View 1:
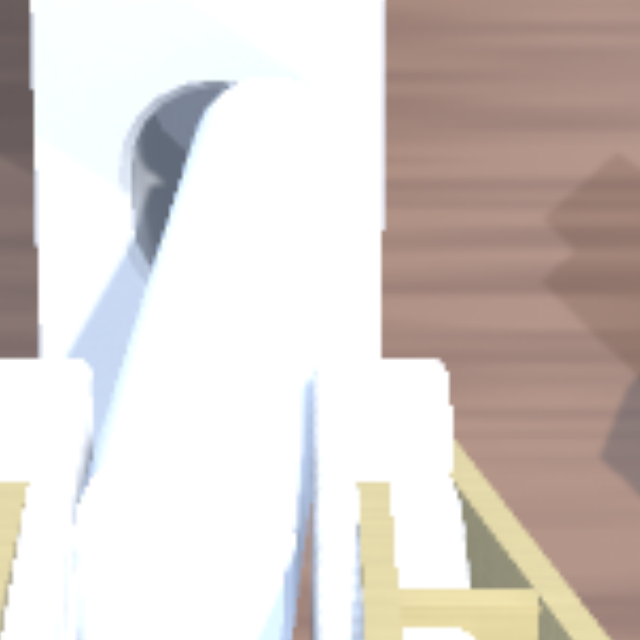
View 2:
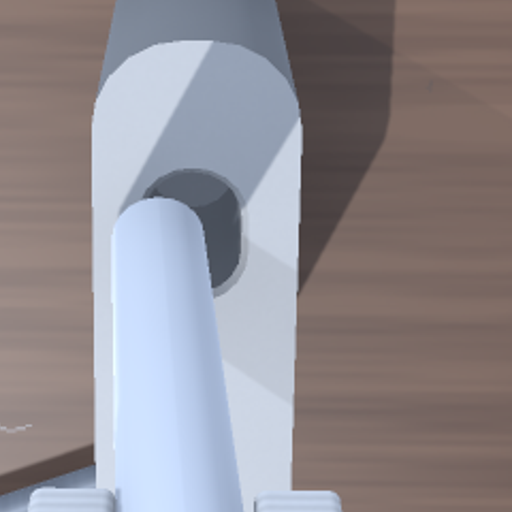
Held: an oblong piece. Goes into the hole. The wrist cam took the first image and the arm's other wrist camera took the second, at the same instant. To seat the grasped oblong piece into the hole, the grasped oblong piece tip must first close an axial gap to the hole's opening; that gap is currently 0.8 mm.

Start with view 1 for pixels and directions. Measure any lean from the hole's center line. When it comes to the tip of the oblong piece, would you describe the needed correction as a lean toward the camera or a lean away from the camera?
Toward

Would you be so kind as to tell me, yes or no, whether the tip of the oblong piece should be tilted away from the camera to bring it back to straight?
No

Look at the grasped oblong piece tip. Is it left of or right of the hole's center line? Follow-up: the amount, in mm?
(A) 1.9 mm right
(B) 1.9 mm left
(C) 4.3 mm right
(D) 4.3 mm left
C

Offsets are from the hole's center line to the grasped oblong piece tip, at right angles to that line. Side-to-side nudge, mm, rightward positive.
-4.3 mm

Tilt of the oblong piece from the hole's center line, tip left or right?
right

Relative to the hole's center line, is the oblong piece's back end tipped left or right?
left

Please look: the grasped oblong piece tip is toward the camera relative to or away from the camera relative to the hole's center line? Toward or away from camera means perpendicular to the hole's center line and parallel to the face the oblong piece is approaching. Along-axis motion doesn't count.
toward

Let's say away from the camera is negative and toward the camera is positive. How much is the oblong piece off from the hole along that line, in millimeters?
+2.1 mm
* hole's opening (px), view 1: [214, 197]
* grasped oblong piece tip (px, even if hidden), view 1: [272, 177]
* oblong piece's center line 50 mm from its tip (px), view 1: [217, 425]
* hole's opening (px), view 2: [192, 236]
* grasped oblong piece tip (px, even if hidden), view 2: [157, 251]
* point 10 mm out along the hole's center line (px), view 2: [192, 269]
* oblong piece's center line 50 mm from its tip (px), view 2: [177, 499]
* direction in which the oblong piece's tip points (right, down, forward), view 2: [-0.05, -0.35, 0.94]
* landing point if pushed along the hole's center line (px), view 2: [158, 249]
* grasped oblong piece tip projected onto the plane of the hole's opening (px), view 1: [272, 173]

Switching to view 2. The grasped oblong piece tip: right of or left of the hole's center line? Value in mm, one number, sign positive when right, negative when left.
-4.4

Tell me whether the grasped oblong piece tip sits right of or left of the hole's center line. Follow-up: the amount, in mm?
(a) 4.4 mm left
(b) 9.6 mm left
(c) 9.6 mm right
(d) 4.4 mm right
a

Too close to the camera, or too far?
Too far.

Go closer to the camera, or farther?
Closer.
